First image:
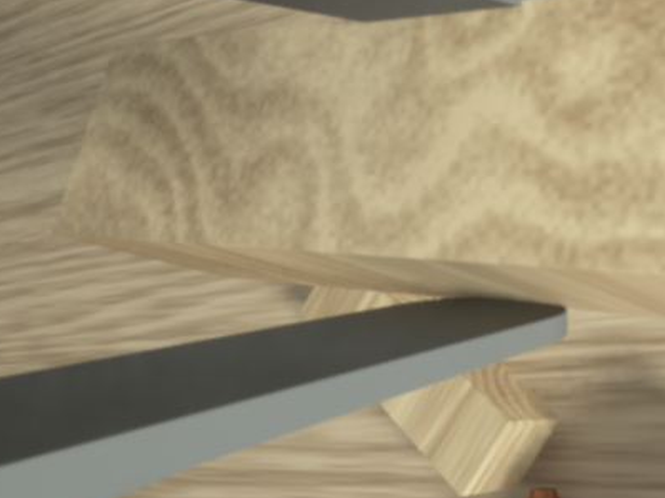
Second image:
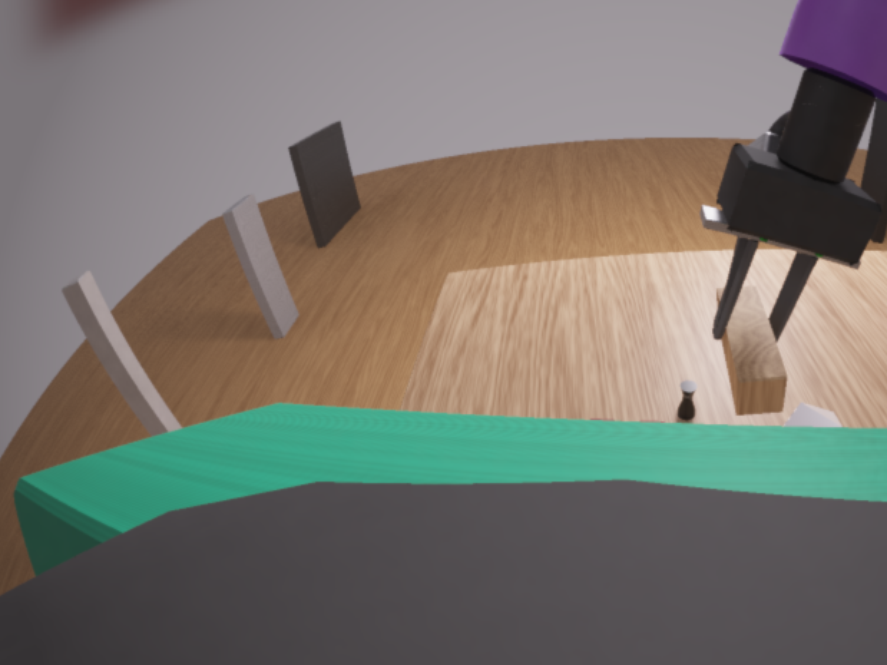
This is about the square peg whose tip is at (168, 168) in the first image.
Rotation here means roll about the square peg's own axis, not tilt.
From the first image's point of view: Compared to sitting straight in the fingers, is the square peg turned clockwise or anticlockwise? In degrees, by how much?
clockwise, 18°

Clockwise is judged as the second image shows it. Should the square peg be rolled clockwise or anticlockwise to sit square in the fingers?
clockwise

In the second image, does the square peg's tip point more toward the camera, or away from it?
toward

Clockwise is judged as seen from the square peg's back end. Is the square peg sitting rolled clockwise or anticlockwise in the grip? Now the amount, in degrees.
clockwise, 18°

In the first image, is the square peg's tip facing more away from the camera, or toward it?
away
